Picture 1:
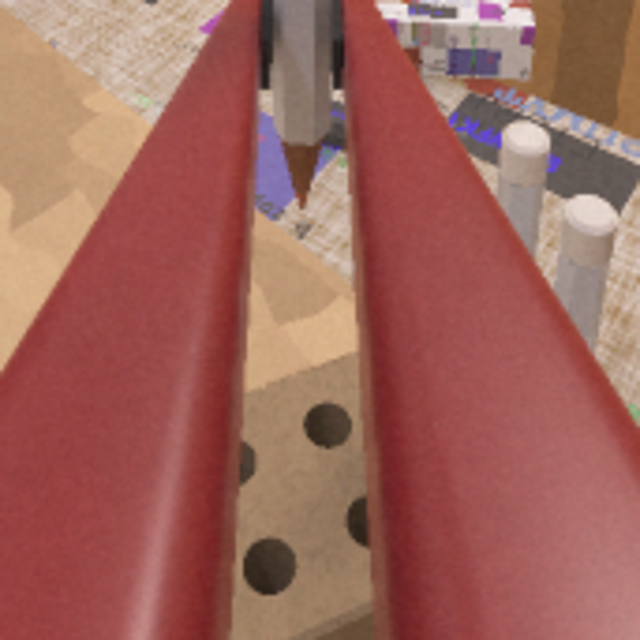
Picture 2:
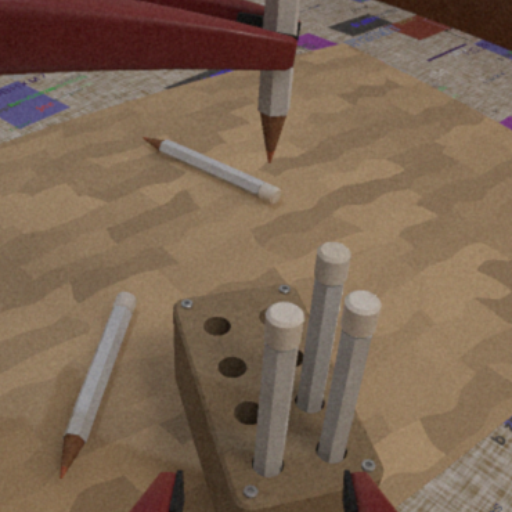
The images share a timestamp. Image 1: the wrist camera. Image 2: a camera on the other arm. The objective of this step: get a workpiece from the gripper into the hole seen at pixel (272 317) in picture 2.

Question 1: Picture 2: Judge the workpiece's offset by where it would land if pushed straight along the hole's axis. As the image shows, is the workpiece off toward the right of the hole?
No
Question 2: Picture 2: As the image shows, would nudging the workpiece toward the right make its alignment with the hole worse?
No
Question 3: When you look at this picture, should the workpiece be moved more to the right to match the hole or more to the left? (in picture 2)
right
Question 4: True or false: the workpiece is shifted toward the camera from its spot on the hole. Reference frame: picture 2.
True
